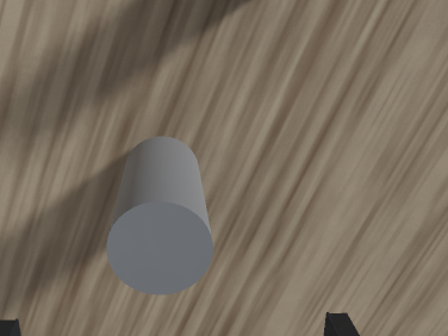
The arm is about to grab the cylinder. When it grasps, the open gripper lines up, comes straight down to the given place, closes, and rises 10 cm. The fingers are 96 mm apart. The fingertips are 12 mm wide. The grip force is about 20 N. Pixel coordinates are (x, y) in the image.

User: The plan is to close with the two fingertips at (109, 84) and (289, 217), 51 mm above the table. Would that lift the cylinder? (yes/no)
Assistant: no
